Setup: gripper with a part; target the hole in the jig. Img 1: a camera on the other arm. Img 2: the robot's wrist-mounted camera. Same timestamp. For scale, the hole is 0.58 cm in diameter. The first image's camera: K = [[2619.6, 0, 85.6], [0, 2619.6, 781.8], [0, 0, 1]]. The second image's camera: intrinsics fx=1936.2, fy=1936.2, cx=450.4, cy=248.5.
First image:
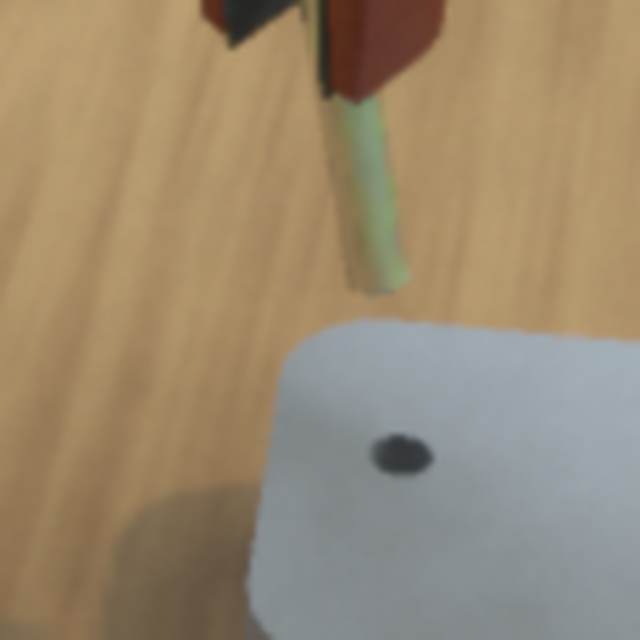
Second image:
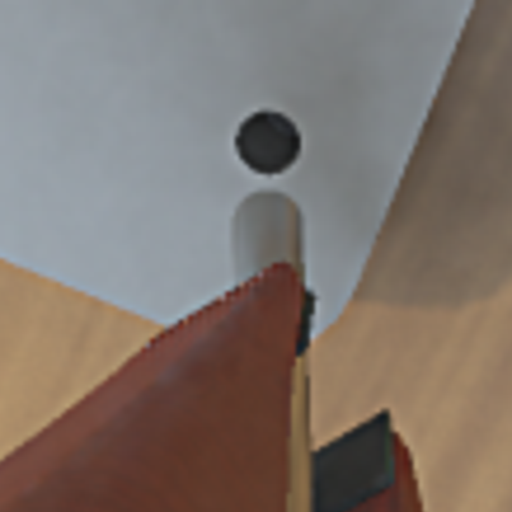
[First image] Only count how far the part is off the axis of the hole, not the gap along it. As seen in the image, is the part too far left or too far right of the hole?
Too far left

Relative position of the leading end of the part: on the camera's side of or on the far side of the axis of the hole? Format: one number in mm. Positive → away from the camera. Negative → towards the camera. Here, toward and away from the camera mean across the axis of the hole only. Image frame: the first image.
+1.1

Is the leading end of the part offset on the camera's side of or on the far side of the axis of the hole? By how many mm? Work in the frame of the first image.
1.1 mm to the far side

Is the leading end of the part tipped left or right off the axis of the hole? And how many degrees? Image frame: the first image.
14 deg right

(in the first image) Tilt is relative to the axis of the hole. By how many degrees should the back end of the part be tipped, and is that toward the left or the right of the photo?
14°, toward the right.

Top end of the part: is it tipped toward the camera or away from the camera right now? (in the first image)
away

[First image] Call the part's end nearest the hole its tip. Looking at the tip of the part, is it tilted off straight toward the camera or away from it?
Toward
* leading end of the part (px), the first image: (380, 284)
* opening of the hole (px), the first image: (401, 455)
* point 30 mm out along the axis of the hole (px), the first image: (432, 177)
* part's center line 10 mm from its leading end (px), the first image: (361, 175)
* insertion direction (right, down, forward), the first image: [0.00, 0.67, 0.74]
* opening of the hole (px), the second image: (268, 143)
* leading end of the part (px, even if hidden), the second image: (267, 217)
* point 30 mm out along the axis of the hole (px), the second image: (203, 225)
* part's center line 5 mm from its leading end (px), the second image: (268, 249)
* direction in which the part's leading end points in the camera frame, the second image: [-0.09, -0.51, 0.86]
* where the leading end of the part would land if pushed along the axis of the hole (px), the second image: (299, 168)
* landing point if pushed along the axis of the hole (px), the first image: (364, 444)

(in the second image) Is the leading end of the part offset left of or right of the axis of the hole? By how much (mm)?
2.8 mm right
